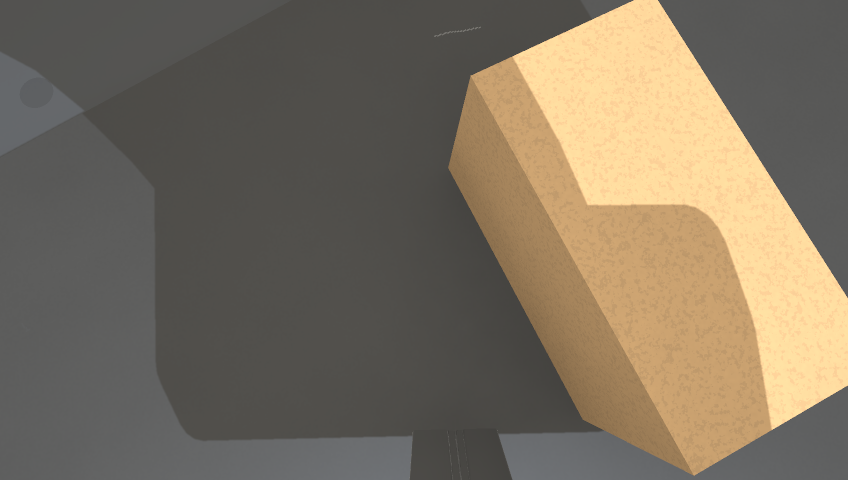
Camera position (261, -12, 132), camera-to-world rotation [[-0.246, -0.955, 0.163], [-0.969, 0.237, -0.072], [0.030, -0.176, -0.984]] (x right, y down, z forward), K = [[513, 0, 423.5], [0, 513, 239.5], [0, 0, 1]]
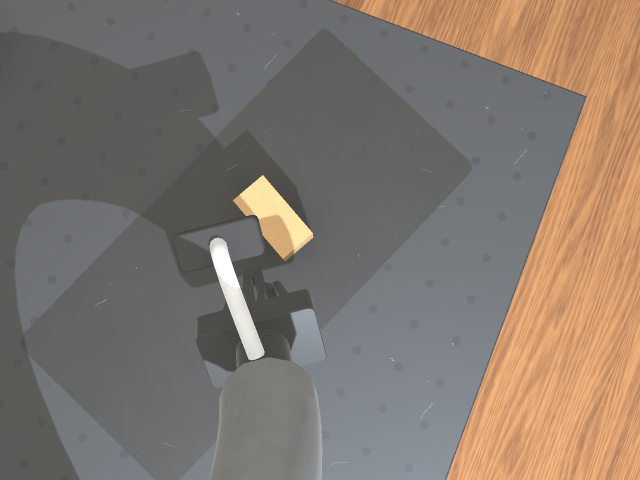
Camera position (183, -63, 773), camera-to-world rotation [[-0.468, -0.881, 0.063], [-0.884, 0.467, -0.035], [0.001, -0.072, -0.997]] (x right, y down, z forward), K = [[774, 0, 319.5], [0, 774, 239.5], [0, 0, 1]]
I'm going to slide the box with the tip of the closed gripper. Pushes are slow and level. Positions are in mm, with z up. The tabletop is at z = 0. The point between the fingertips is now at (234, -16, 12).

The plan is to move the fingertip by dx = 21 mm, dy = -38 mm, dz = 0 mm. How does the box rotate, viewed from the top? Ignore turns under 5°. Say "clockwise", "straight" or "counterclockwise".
counterclockwise

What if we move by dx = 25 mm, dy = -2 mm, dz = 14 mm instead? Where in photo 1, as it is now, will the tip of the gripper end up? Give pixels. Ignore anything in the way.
(436, 335)
